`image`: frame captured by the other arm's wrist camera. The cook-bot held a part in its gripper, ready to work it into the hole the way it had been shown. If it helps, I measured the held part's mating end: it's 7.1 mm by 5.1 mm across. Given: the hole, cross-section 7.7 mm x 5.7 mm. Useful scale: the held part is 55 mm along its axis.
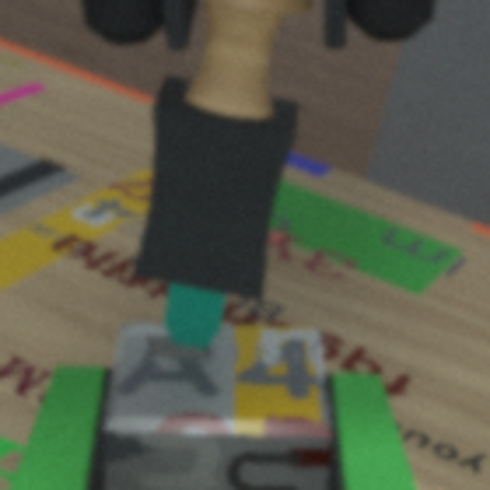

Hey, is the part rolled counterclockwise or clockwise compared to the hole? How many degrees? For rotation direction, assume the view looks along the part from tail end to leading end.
Hard to tell from this view: probably between 11 deg clockwise and 19 deg counterclockwise. A closer look or another angle would help.
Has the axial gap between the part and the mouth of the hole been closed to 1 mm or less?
Yes
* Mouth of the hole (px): (178, 346)
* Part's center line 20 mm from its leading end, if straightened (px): (190, 189)
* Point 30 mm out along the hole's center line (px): (177, 108)
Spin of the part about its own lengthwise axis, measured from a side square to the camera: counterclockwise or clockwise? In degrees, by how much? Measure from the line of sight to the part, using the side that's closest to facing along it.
Hard to tell from this view: somewhere between 10 deg clockwise and 20 deg counterclockwise. A closer look or another angle would help.
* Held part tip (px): (189, 341)
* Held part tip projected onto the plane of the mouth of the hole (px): (189, 346)
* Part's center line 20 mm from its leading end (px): (214, 191)
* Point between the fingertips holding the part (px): (261, 14)
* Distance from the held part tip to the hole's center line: 1.4 mm
